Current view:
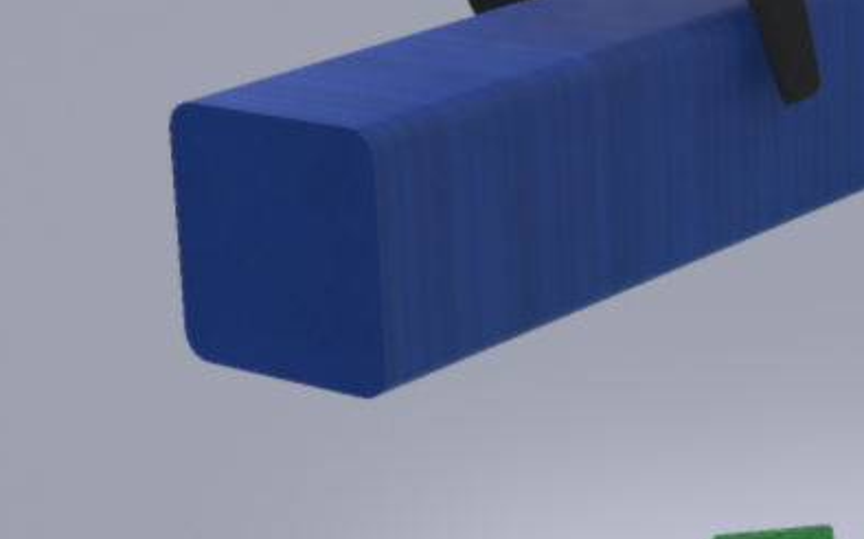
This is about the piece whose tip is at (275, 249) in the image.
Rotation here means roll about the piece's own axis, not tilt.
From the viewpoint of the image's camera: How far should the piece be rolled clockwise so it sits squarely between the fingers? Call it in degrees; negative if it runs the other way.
-22

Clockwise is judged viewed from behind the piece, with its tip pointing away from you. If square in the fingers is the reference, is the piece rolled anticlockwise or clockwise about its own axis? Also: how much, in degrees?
22° anticlockwise

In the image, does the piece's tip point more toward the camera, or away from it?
Toward
